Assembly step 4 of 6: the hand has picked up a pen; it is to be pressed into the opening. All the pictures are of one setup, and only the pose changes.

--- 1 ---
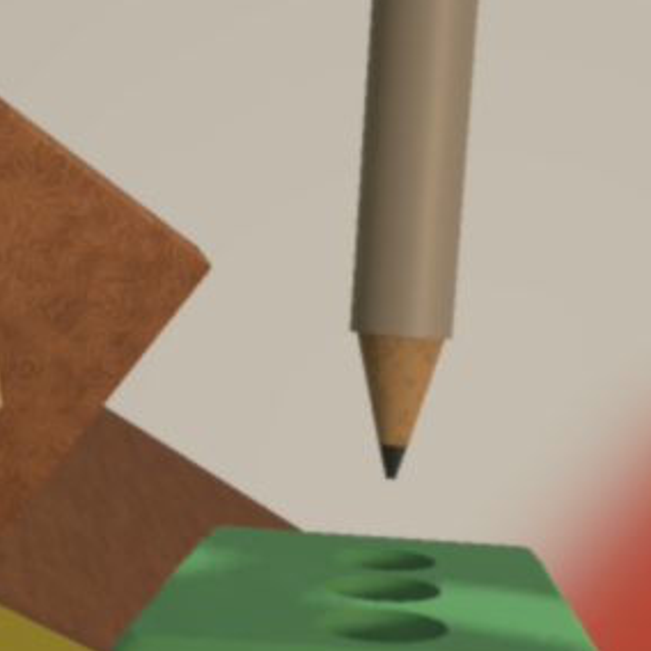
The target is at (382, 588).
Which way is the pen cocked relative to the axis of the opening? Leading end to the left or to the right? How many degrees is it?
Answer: 0.0 degrees
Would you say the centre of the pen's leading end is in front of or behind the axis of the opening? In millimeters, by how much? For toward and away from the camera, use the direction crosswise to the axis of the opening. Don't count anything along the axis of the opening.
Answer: 0 mm
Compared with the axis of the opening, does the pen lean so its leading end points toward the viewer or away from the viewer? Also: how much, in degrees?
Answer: 0.0 degrees
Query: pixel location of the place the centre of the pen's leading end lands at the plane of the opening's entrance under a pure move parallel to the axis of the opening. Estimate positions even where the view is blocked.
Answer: (382, 588)
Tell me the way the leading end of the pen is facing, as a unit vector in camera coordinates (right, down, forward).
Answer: [-0.08, 0.99, 0.14]

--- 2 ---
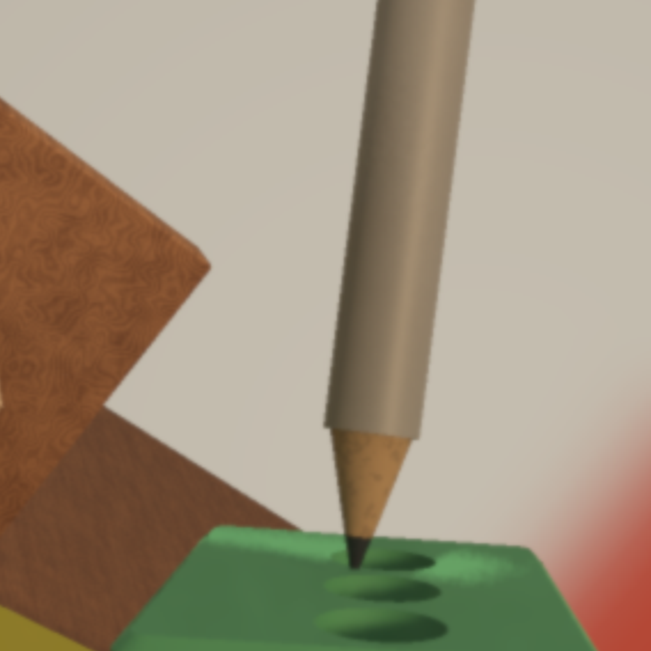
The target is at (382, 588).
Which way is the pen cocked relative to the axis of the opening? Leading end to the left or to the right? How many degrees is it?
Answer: left, 3.2 degrees
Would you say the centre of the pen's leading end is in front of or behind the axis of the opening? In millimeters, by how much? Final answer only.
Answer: behind, 4 mm
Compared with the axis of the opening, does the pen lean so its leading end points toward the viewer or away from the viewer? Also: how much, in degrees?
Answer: toward, 6.8 degrees
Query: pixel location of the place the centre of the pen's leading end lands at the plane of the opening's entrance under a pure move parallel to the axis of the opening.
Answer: (353, 577)
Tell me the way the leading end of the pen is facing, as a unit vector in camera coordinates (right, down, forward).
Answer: [-0.13, 0.99, 0.02]

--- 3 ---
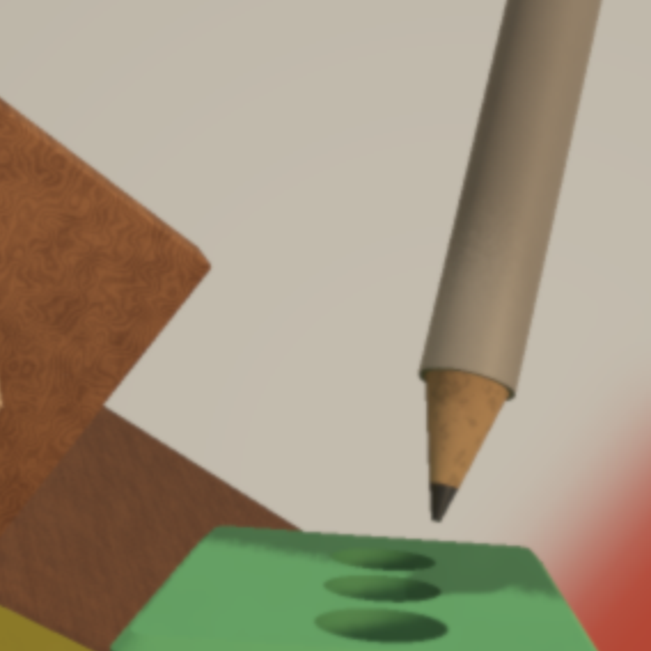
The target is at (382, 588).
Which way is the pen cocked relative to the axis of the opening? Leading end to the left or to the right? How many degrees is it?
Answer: left, 8.6 degrees
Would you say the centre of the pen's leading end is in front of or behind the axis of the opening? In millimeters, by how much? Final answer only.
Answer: in front, 2 mm
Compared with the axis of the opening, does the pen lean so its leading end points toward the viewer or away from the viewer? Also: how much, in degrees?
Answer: toward, 18.6 degrees
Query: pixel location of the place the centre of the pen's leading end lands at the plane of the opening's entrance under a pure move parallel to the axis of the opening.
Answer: (429, 596)
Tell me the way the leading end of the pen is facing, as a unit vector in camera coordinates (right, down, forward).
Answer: [-0.21, 0.96, -0.19]

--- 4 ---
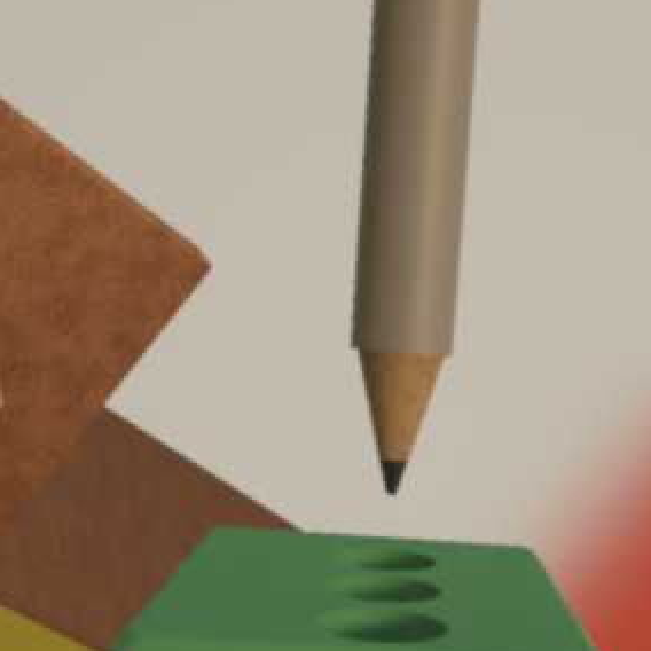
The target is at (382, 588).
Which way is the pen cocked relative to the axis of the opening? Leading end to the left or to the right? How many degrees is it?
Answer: 0.0 degrees
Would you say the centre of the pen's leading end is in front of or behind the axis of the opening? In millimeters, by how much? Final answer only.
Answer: 0 mm
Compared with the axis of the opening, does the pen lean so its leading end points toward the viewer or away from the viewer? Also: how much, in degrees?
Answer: 0.0 degrees
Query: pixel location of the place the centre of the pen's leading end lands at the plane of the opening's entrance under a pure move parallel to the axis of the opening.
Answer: (384, 587)
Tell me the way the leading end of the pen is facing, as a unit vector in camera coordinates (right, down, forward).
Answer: [-0.08, 0.99, 0.14]

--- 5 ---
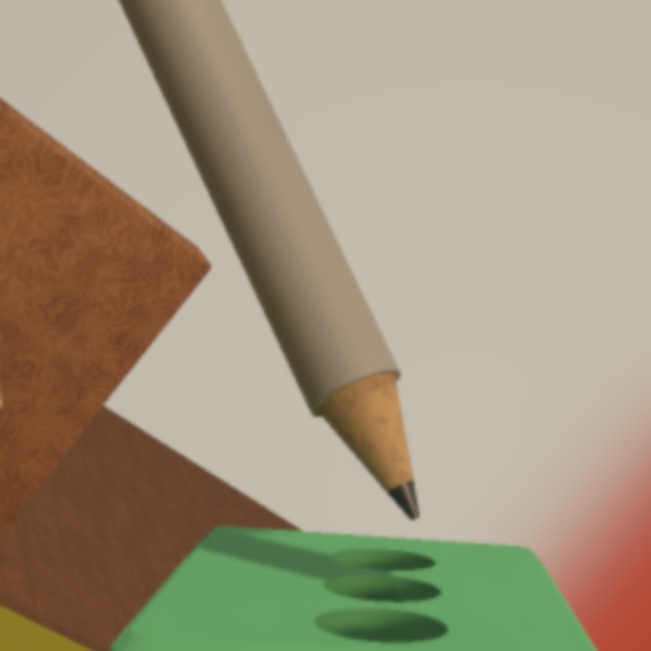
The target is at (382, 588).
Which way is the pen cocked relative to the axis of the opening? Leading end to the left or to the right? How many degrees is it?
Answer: right, 29.1 degrees
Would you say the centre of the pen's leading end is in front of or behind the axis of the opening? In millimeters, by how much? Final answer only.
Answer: 0 mm
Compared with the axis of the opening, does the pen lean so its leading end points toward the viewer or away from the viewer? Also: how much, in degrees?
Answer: toward, 19.2 degrees
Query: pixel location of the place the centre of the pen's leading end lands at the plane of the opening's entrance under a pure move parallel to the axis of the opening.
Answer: (410, 589)
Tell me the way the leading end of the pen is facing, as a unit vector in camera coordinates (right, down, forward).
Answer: [0.43, 0.89, -0.14]

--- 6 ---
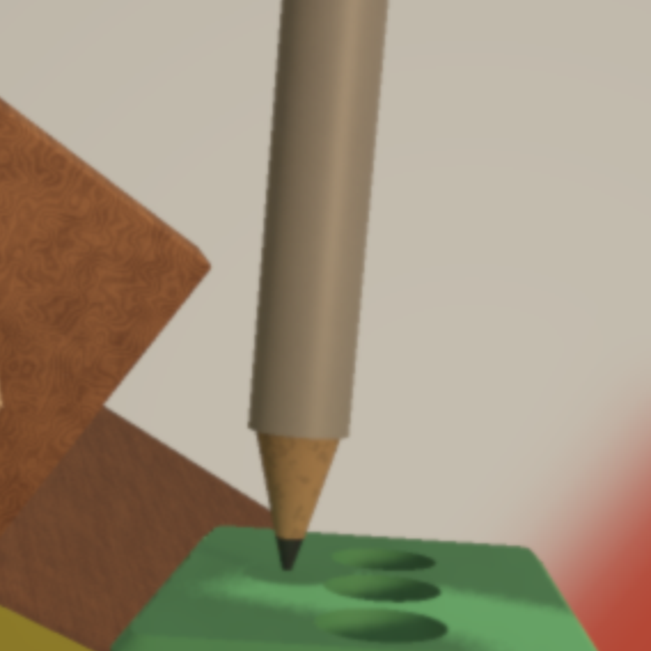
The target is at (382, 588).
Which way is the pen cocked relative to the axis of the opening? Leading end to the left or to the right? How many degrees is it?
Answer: left, 1.4 degrees
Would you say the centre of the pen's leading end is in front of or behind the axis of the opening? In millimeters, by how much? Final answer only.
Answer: behind, 3 mm
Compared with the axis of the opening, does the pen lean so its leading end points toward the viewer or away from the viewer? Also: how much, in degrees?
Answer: away, 0.6 degrees
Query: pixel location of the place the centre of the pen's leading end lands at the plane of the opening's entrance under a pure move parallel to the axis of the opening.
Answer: (286, 577)
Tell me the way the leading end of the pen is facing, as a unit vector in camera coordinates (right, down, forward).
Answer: [-0.11, 0.98, 0.15]

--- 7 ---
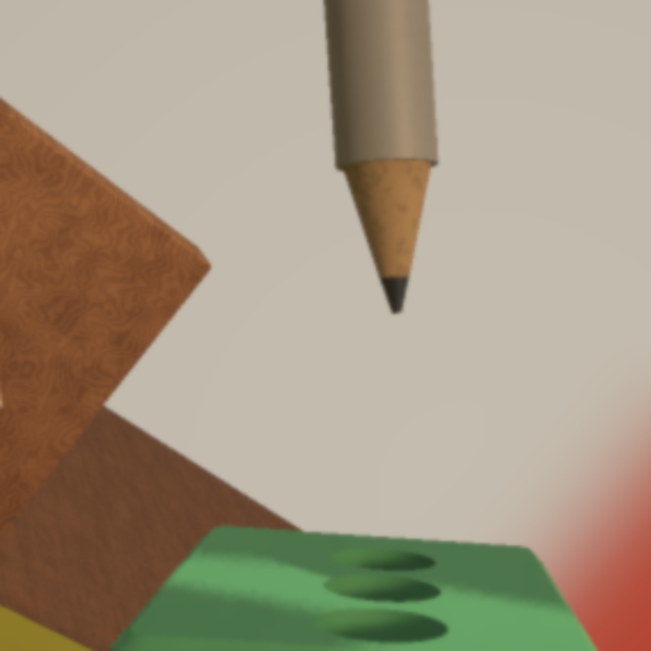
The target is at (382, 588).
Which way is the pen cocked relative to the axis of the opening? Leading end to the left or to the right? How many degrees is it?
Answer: right, 7.9 degrees
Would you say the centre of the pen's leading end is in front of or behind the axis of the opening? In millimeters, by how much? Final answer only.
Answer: behind, 2 mm
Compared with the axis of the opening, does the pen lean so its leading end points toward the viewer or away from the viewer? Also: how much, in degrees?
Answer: toward, 0.7 degrees
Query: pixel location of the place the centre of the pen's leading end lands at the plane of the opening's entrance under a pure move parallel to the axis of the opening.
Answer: (377, 584)
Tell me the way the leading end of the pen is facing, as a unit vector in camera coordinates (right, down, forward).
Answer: [0.06, 0.99, 0.14]

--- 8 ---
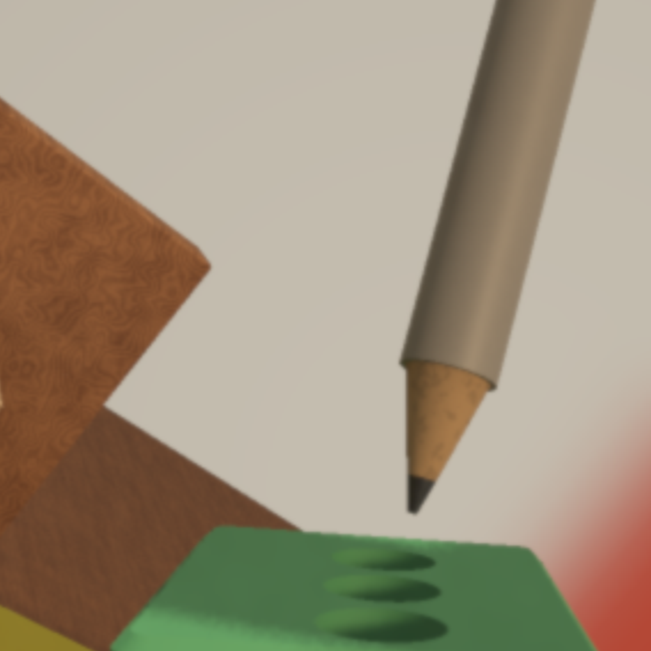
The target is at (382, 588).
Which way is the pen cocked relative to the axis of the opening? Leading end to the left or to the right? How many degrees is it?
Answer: left, 10.4 degrees
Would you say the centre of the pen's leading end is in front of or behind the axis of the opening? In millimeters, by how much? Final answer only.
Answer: in front, 3 mm
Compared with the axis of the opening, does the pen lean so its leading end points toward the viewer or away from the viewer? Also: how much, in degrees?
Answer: toward, 14.5 degrees
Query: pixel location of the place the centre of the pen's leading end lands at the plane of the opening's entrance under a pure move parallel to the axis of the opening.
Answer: (406, 595)
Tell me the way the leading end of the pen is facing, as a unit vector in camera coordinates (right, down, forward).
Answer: [-0.25, 0.96, -0.12]
